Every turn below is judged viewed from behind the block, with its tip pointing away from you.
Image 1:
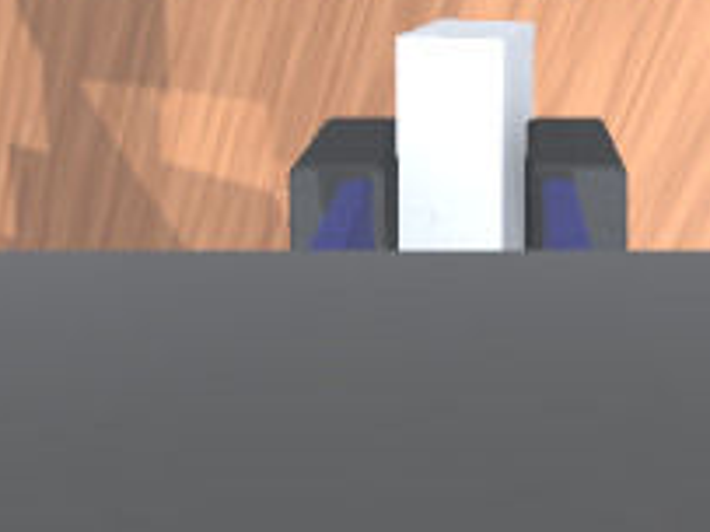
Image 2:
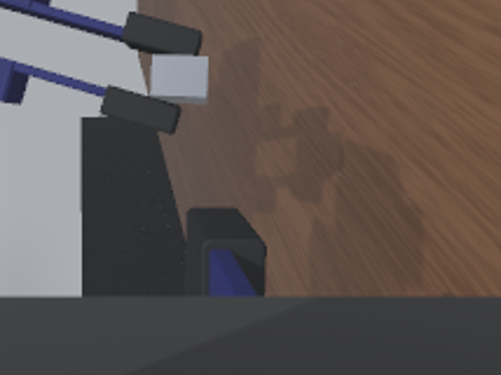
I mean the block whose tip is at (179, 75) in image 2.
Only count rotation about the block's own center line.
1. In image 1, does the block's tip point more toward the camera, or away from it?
away
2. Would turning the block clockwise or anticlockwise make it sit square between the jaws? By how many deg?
14° anticlockwise
